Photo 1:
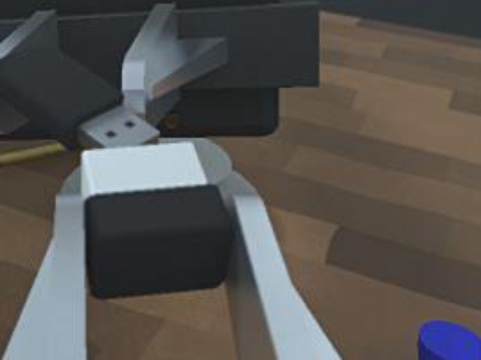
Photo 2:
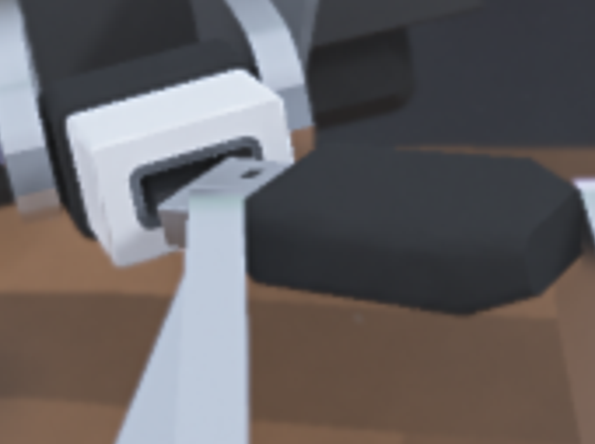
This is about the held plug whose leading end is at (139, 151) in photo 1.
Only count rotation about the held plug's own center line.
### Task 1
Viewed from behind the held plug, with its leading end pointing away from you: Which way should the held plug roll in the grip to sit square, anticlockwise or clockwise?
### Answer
clockwise

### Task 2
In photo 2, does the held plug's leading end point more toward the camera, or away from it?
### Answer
away
